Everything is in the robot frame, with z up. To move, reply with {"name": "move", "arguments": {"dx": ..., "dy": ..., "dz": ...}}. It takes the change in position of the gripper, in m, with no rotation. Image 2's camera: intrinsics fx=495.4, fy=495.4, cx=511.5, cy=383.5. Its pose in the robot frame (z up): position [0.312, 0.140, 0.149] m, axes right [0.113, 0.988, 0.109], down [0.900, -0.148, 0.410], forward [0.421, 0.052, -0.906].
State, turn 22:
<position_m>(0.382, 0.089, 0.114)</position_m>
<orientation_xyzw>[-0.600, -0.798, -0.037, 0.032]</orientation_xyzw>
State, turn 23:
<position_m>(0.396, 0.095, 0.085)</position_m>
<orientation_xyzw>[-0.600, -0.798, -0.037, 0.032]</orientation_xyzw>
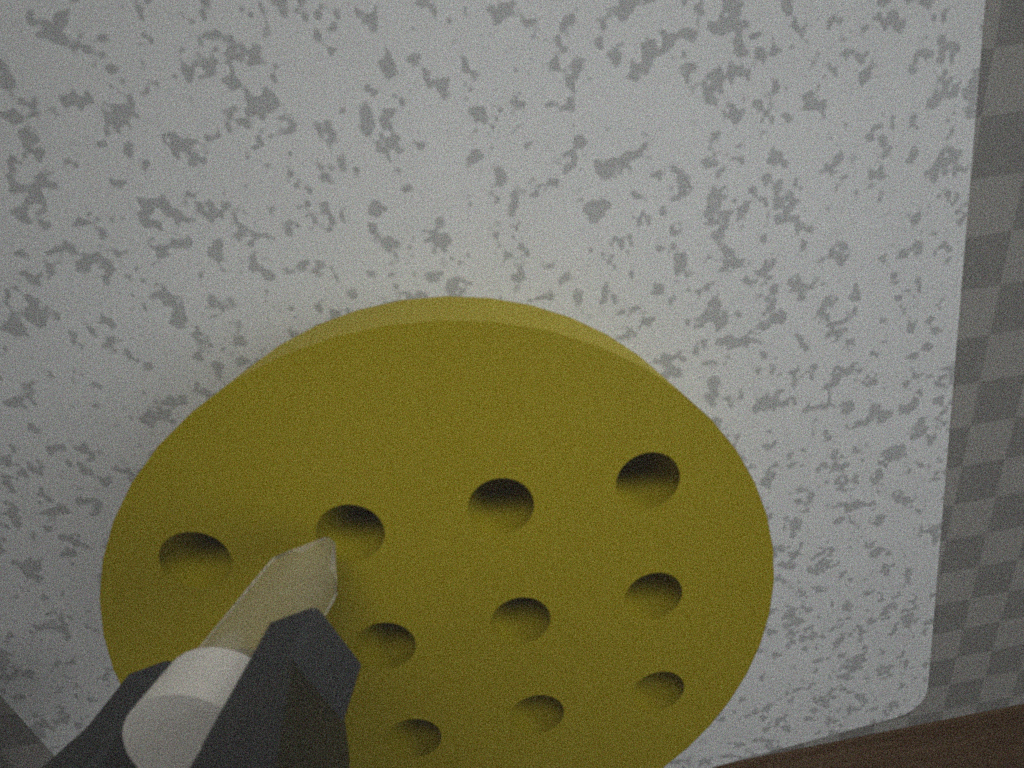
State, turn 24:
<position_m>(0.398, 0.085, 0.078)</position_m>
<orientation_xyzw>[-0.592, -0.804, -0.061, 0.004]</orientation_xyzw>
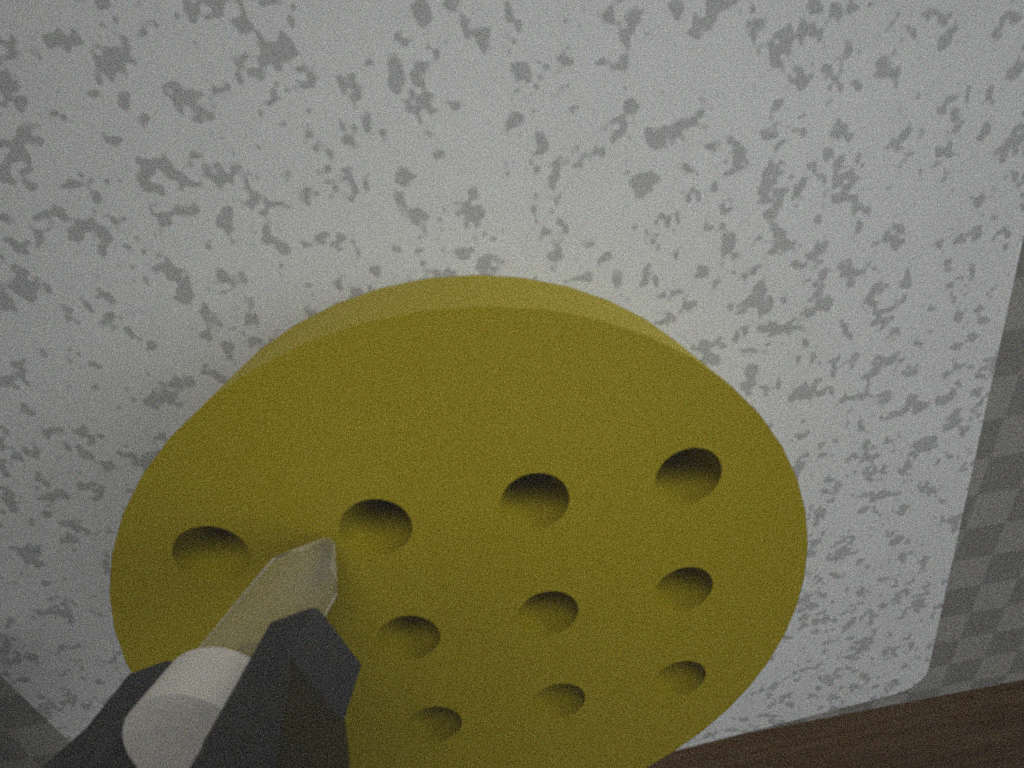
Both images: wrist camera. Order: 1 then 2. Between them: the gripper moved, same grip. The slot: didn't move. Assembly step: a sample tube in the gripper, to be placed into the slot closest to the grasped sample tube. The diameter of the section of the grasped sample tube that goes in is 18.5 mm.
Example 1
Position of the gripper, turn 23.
(0.396, 0.095, 0.085)
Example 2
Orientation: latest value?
[-0.592, -0.804, -0.061, 0.004]
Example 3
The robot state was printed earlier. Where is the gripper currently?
(0.398, 0.085, 0.078)
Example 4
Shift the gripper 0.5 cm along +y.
{"name": "move", "arguments": {"dx": 0.000, "dy": 0.005, "dz": 0.000}}
